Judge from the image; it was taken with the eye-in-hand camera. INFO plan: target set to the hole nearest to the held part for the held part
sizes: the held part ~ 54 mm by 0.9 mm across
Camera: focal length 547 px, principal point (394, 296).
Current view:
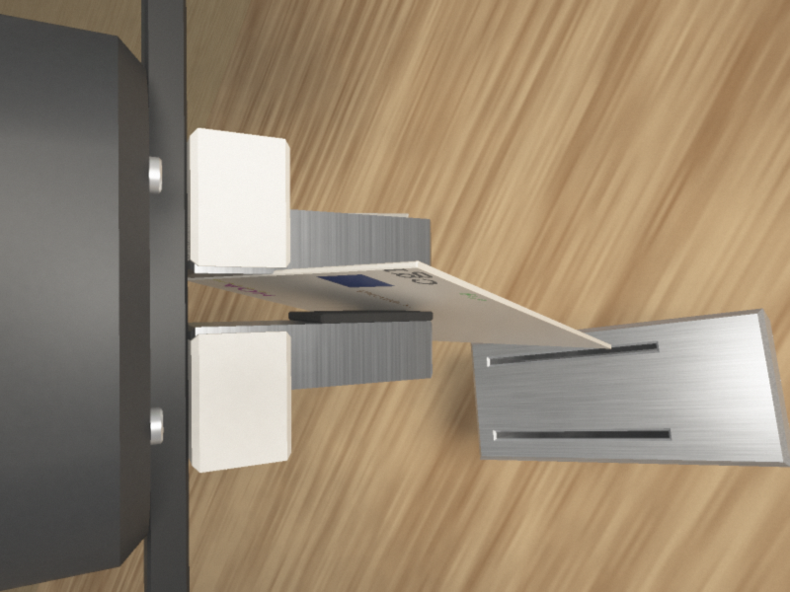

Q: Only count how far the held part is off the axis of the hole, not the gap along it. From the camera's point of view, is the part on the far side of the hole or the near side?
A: The far side
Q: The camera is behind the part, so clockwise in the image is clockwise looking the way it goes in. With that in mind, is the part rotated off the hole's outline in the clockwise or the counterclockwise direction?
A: It's rotated off in the clockwise direction.
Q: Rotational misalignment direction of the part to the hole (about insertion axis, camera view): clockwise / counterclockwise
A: clockwise
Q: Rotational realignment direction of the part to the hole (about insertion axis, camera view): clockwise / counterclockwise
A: counterclockwise
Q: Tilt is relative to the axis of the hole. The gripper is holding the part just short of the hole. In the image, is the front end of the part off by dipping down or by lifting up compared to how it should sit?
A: down
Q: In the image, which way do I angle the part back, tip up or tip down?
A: Tip up
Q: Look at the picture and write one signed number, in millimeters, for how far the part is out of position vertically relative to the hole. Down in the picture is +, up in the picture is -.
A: -2 mm
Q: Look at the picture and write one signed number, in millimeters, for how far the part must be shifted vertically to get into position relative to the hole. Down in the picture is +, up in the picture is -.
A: +2 mm
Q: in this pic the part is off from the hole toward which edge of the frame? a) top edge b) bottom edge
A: a
